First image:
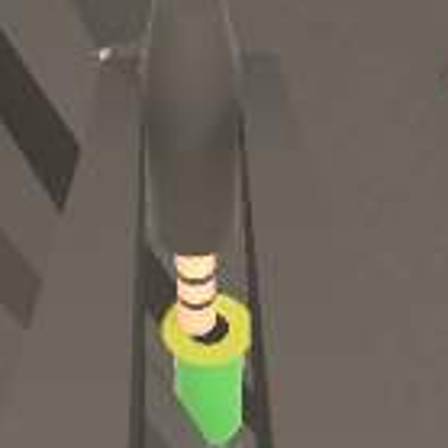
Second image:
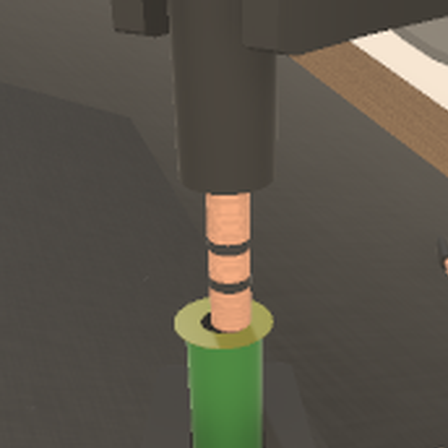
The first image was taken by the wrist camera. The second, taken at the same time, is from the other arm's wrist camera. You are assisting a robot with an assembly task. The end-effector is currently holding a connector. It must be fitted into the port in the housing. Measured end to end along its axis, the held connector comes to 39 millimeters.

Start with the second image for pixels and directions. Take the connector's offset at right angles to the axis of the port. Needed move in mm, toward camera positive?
-1 mm
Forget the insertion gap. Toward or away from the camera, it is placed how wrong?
Too much toward the camera
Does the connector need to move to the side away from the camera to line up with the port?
Yes
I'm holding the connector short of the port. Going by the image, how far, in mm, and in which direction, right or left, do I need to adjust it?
1 mm, left
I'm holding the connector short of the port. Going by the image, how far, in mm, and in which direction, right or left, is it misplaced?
1 mm, right
